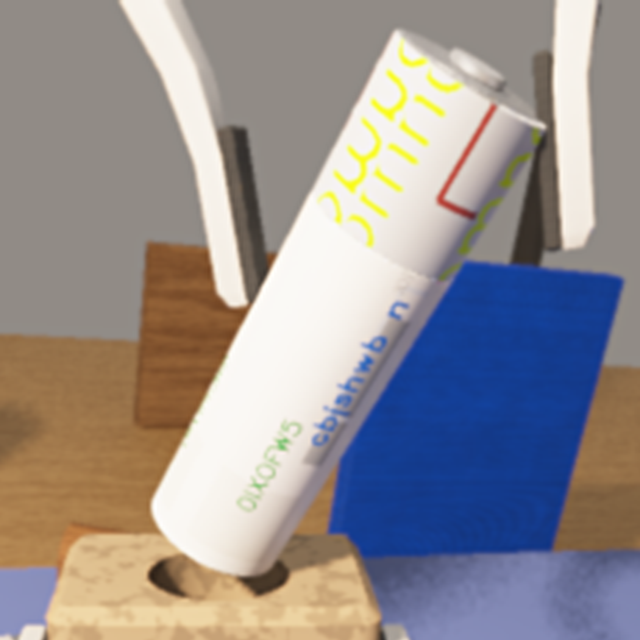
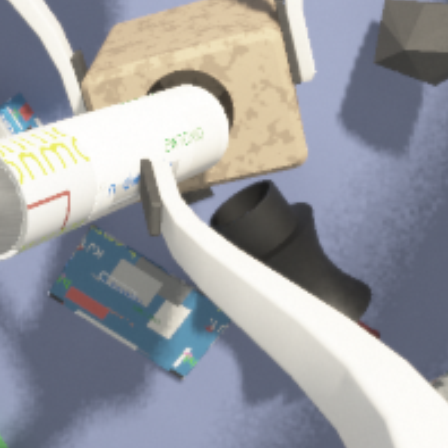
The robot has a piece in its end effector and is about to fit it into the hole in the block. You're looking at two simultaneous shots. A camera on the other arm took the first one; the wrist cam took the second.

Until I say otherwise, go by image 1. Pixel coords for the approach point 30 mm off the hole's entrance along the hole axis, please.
(218, 378)

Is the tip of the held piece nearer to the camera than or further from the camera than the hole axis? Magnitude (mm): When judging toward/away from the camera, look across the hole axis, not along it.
1.7 mm further

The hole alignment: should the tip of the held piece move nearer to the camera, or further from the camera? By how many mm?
1.7 mm nearer

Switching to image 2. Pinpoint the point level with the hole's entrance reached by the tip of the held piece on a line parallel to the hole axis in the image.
(191, 120)

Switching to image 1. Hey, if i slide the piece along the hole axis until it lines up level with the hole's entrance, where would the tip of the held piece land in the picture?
(214, 569)

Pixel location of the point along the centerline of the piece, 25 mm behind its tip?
(290, 397)

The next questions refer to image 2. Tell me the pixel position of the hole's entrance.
(187, 114)

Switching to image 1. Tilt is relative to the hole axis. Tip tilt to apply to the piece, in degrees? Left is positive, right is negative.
-26°

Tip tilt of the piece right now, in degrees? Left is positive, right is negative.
+26°

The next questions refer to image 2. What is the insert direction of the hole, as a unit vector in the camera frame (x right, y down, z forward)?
[0.19, -0.42, 0.89]

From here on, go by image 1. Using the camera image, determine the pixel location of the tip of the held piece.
(214, 531)

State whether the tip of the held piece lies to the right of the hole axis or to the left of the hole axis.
Left

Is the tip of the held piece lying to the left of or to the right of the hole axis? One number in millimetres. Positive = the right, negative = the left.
-0.7

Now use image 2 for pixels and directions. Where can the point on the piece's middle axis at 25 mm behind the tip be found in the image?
(129, 151)

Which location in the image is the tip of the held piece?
(190, 129)

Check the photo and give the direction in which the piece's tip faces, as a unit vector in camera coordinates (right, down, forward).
[0.64, -0.26, 0.72]

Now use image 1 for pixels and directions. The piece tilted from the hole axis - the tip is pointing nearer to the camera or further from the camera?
Further

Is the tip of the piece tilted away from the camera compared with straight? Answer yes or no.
yes

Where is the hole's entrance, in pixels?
(218, 573)

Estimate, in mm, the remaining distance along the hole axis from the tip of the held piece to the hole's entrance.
6.3 mm

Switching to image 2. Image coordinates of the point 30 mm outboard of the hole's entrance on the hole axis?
(179, 160)
